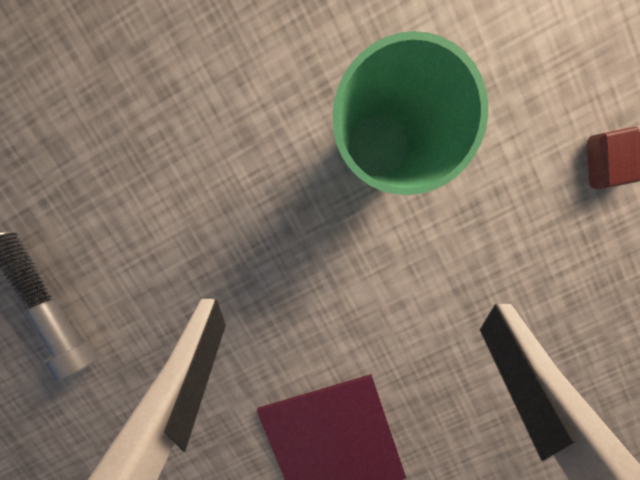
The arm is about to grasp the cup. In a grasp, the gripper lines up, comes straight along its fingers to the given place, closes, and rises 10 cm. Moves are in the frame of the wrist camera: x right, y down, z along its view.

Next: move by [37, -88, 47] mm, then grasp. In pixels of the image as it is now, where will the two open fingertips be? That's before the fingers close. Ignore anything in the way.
[328, 112] and [507, 113]

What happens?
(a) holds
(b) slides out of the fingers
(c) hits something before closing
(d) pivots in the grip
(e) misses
a
